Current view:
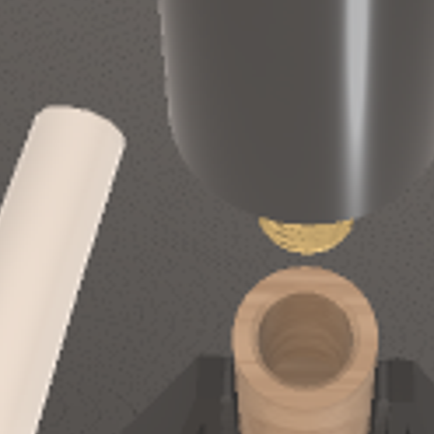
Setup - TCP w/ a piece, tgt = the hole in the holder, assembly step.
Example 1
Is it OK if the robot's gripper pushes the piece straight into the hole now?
Yes. It's lined up and straight, so slide it straight in.
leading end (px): (306, 209)
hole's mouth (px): (305, 334)
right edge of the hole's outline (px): (353, 335)
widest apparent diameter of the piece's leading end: 98 px
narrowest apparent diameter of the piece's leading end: 88 px
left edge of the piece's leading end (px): (257, 208)
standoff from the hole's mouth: 28.2 mm
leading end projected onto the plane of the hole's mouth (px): (305, 334)
